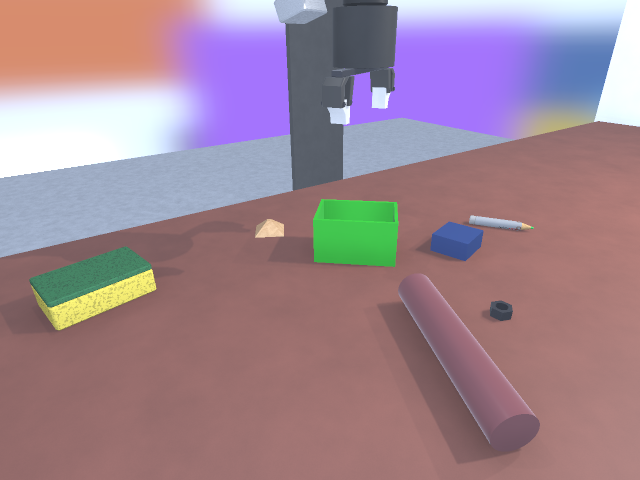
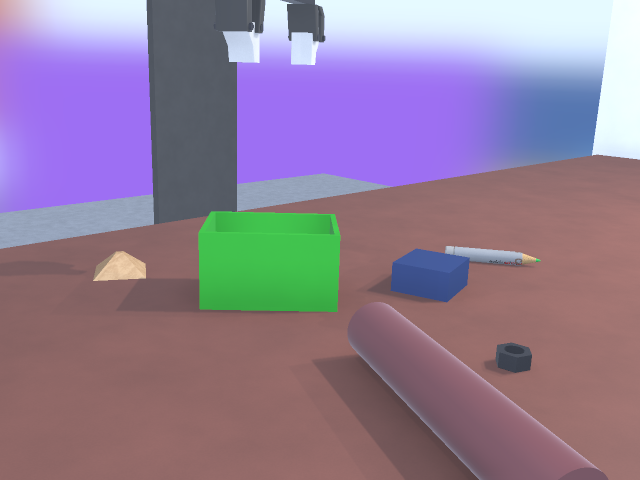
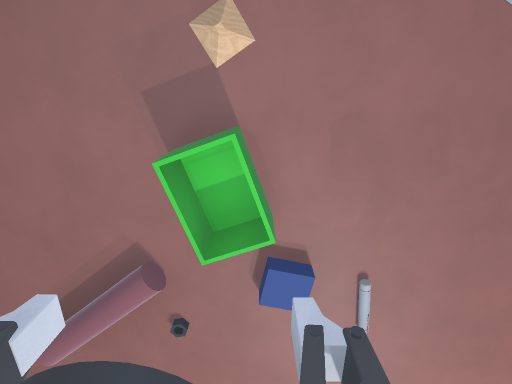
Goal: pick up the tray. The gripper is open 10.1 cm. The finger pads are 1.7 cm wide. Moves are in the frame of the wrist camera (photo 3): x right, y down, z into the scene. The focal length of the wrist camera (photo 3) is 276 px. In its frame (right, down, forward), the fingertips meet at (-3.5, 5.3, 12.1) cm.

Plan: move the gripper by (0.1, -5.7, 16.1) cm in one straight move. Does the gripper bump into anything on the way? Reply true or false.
true

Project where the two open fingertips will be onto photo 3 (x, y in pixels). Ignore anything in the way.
(173, 187) and (272, 188)
